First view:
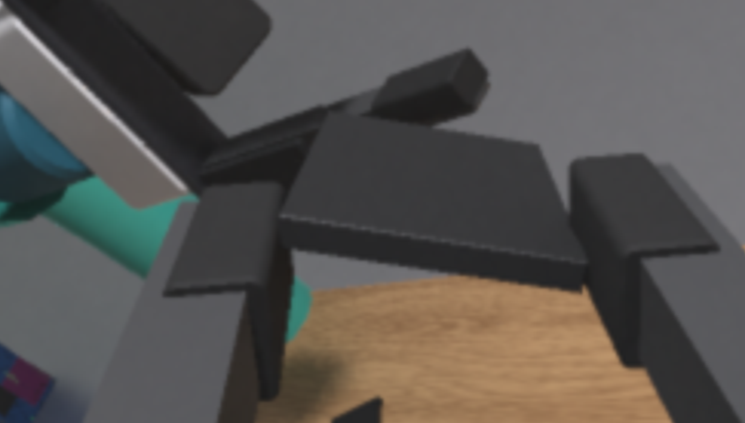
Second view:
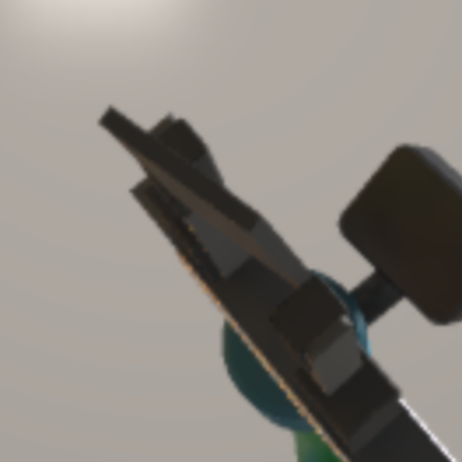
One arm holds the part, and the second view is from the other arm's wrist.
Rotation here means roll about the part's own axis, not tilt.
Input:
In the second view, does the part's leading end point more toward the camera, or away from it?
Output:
toward

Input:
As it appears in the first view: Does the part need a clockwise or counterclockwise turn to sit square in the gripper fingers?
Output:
counterclockwise
